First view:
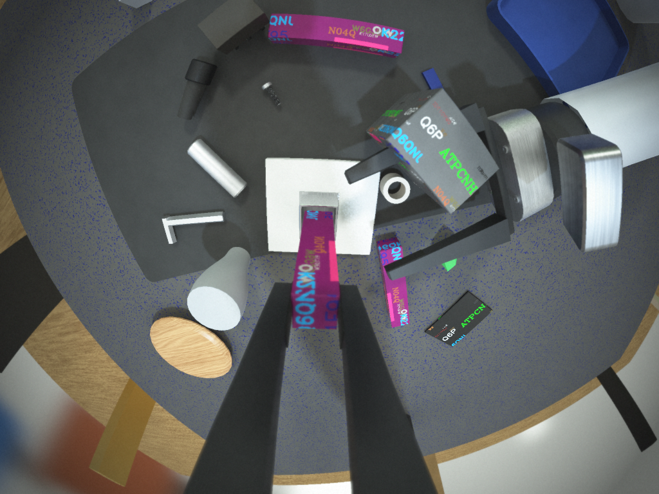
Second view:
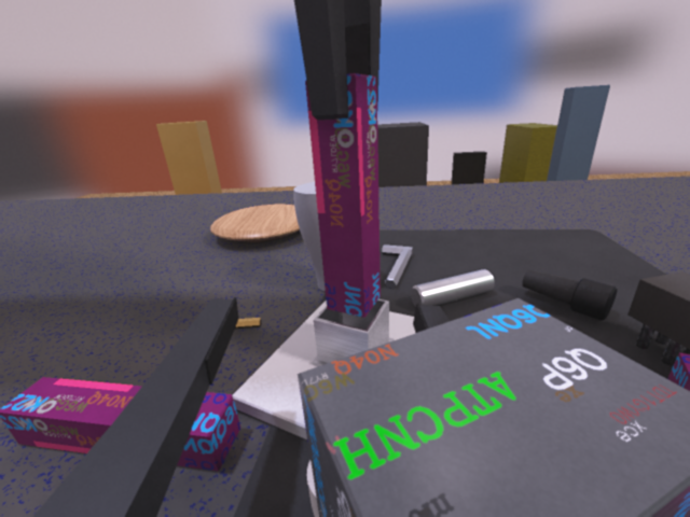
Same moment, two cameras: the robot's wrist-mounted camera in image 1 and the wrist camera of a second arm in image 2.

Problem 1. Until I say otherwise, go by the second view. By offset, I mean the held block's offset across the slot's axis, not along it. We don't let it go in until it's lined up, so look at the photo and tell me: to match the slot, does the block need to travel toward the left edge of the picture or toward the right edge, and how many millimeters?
Toward the left edge, 1.1 mm
